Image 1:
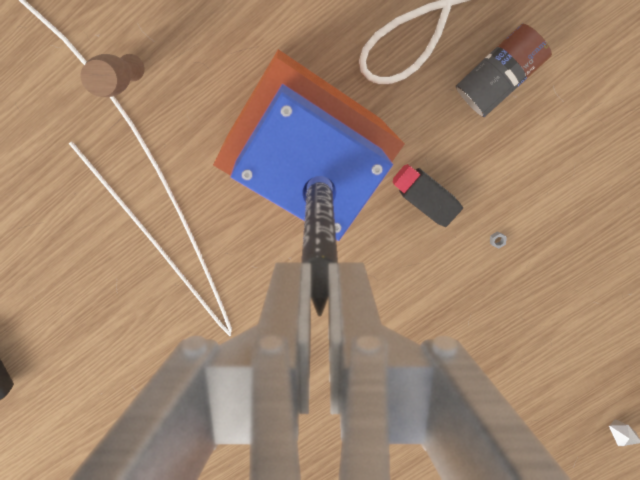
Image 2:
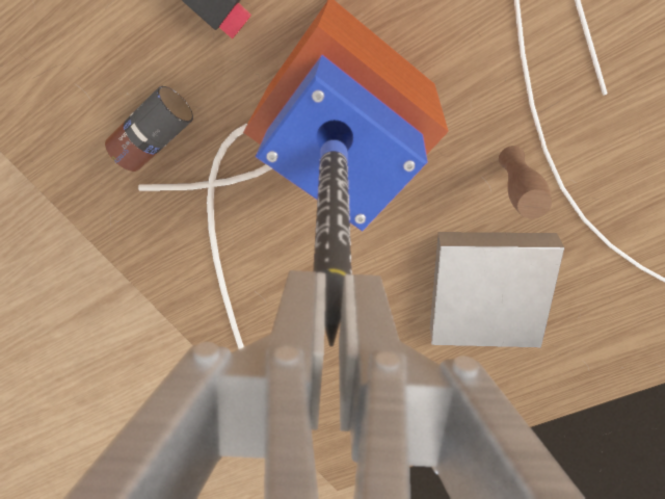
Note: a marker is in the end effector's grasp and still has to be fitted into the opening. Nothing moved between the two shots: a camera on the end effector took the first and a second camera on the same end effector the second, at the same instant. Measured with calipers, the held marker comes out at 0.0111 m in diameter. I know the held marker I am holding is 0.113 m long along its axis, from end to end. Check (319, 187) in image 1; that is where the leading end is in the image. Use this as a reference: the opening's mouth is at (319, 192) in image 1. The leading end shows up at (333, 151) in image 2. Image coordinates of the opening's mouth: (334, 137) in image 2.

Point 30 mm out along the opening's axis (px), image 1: (323, 215)
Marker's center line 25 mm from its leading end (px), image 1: (319, 204)
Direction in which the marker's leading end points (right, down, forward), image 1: [0.00, -0.37, 0.93]
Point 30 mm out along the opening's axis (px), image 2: (329, 168)
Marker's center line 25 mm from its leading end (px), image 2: (333, 179)
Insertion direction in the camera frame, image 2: [0.07, -0.54, 0.84]
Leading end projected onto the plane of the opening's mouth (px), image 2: (334, 147)
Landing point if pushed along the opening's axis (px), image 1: (319, 184)
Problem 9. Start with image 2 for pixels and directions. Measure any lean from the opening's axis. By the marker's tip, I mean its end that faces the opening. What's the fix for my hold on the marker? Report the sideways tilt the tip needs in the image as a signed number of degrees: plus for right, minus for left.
4°
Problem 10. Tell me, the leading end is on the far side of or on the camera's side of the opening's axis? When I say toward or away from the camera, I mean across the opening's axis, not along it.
Far side
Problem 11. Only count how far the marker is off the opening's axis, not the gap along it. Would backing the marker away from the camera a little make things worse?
Yes
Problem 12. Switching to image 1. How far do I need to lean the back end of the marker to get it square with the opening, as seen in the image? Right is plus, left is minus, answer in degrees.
3°
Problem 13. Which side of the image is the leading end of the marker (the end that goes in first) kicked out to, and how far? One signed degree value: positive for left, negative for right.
-3°
